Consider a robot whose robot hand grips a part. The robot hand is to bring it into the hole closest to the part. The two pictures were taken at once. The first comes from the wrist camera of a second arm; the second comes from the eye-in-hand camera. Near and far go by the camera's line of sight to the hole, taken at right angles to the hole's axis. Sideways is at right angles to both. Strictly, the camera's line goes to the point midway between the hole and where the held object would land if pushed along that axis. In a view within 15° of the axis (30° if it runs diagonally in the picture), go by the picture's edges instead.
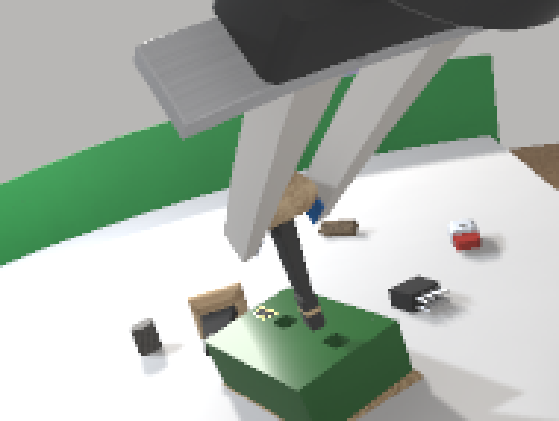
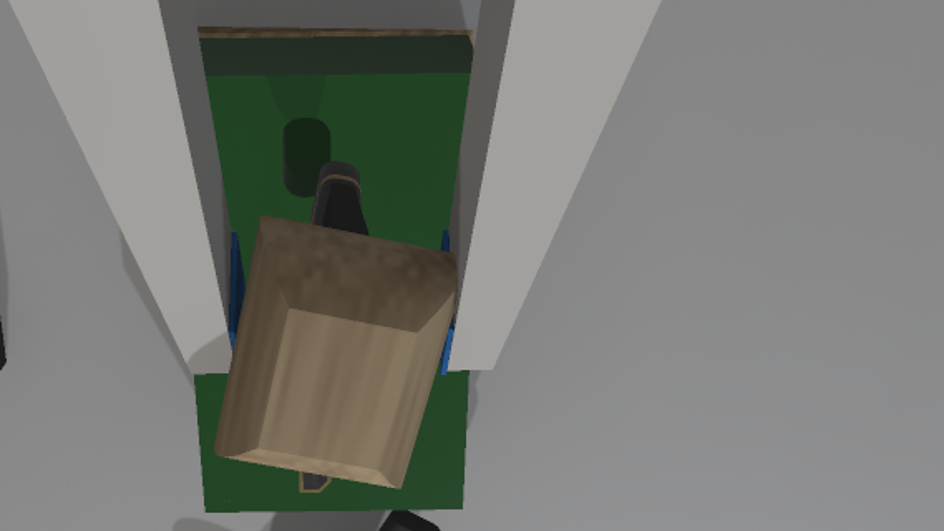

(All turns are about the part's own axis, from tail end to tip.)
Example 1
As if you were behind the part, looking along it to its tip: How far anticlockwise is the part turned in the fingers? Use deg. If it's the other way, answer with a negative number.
-13
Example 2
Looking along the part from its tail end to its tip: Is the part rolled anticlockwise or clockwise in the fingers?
Clockwise
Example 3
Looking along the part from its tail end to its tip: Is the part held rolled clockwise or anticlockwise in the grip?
Clockwise
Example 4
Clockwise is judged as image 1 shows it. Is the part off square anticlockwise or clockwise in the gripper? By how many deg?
Clockwise, 13 degrees
